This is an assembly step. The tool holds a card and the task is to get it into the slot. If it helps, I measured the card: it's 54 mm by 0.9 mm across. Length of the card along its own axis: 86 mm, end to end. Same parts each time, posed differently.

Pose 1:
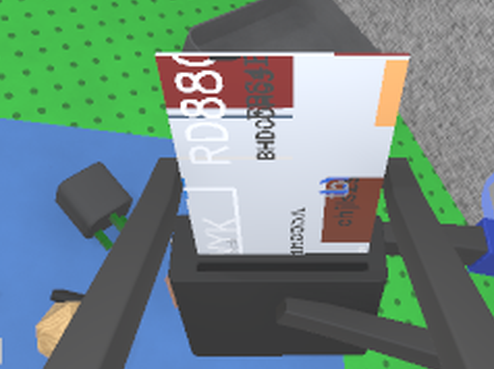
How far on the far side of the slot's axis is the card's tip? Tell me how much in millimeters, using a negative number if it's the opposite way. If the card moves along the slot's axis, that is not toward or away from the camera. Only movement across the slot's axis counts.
0.0
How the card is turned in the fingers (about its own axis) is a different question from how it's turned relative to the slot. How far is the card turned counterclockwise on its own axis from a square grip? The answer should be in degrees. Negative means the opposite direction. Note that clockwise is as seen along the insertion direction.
0
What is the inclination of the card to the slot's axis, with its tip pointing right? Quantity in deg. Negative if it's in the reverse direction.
0
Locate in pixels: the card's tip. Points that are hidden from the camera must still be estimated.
[282, 252]
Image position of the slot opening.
[282, 265]

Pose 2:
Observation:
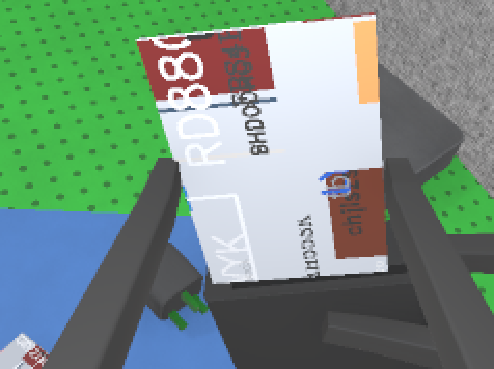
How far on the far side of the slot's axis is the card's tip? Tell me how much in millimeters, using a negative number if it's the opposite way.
-2.2
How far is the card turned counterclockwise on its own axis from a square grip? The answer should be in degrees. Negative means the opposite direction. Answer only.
-1
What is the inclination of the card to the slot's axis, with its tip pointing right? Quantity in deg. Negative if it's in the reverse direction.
-3
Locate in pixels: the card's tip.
[299, 276]
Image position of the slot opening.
[319, 276]

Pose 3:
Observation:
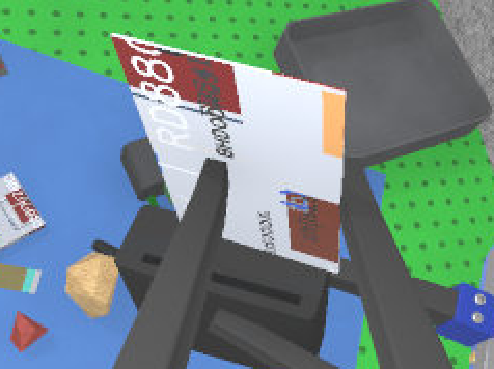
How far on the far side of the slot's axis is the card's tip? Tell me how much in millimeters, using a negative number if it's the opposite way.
0.4
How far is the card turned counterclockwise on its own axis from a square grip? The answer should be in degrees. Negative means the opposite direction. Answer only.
-20
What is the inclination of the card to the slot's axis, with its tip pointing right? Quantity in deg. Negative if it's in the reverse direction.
2
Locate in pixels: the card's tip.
[257, 247]
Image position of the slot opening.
[219, 277]

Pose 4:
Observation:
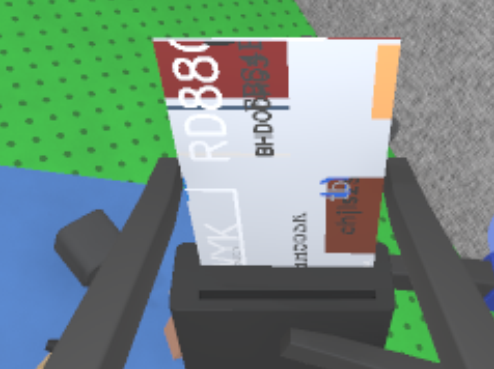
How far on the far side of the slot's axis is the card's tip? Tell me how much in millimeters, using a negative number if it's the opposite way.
4.6
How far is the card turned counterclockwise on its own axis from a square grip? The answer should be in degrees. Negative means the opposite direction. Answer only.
-2
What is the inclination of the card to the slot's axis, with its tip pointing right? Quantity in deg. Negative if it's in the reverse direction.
2
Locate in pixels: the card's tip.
[286, 265]
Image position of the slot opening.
[287, 294]

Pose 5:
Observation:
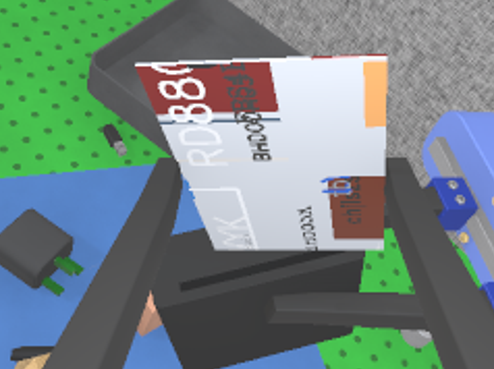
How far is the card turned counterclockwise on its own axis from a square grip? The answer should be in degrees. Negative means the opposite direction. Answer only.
-4
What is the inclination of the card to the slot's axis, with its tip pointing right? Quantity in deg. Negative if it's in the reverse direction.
5
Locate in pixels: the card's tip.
[298, 248]
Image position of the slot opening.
[263, 266]

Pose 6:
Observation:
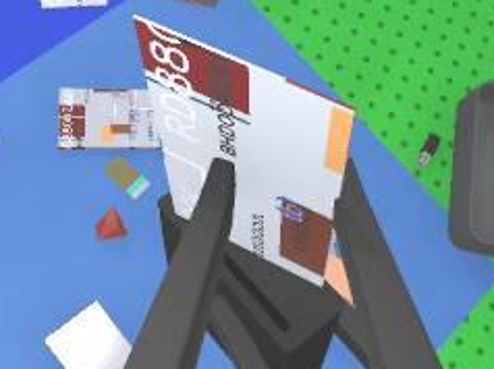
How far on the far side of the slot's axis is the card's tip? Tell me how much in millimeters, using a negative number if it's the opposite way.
0.2
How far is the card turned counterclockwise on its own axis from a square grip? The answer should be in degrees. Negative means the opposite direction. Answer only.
-29
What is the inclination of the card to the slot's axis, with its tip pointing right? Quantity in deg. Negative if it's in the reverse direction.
3
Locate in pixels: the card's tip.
[246, 248]
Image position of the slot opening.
[232, 266]

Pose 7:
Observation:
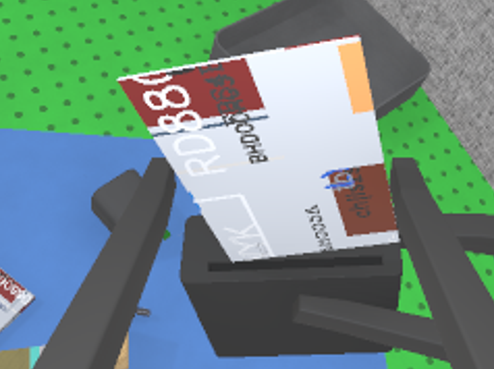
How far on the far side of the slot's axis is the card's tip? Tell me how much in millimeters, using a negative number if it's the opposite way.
0.4
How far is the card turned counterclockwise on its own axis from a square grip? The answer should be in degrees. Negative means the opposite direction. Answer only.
0
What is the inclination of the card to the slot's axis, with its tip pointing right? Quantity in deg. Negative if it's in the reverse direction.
9
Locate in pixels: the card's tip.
[313, 251]
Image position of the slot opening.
[294, 263]

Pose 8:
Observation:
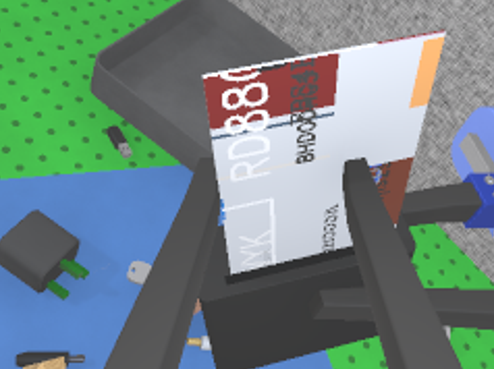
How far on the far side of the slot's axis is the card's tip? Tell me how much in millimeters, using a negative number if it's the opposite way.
0.6
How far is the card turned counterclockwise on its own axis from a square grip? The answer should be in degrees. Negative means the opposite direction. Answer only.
15
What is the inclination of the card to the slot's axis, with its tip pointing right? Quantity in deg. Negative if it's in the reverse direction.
0
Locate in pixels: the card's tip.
[313, 253]
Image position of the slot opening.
[312, 259]
